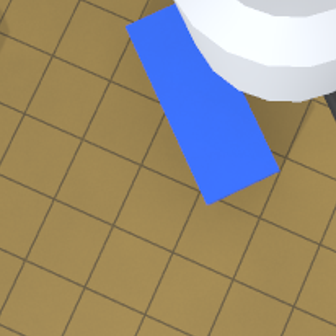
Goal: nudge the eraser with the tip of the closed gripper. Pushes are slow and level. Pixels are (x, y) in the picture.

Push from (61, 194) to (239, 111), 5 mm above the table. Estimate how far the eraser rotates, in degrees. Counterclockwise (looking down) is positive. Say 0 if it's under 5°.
24
